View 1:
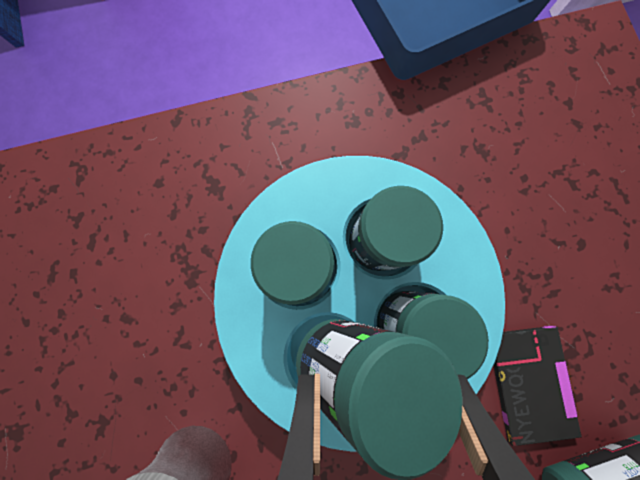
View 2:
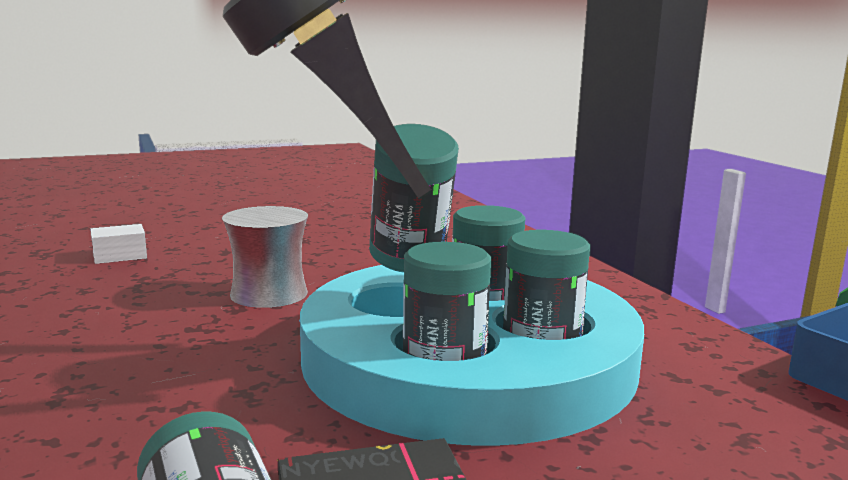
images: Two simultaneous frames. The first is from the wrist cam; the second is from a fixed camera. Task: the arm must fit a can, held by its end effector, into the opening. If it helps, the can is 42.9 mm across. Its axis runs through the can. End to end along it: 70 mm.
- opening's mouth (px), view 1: (327, 357)
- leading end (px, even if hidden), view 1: (334, 360)
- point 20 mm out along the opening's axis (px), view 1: (328, 366)
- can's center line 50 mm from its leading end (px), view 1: (381, 388)
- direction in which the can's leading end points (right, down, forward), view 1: [-0.32, 0.16, 0.94]
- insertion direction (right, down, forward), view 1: [0.00, 0.14, 0.99]
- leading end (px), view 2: (407, 252)
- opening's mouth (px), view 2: (396, 298)
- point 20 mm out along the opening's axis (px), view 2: (396, 265)
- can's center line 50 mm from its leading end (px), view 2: (414, 174)
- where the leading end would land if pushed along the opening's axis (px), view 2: (406, 299)
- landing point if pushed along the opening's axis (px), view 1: (331, 348)
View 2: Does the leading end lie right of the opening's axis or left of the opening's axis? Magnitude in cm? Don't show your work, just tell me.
right, 0.59 cm
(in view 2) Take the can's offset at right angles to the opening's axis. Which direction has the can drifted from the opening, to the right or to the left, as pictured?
It has drifted to the right.
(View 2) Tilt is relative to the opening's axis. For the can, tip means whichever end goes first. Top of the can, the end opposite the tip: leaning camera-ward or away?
Camera-ward
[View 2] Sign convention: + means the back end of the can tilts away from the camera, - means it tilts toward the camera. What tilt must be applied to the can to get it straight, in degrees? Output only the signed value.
+18
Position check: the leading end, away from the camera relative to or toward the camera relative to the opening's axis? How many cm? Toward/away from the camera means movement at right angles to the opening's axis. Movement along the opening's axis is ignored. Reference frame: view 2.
toward, 0.20 cm
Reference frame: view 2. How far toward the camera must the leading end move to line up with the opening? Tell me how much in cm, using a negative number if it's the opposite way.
-0.20
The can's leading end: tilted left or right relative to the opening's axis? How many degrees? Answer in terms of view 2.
left, 4 deg
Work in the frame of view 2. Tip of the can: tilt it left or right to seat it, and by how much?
Right by 4°
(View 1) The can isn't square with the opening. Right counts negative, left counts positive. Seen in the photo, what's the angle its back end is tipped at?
-18°
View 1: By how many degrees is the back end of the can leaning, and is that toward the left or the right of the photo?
18°, toward the right.
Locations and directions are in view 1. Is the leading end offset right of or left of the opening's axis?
right
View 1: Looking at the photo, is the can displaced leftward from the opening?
No
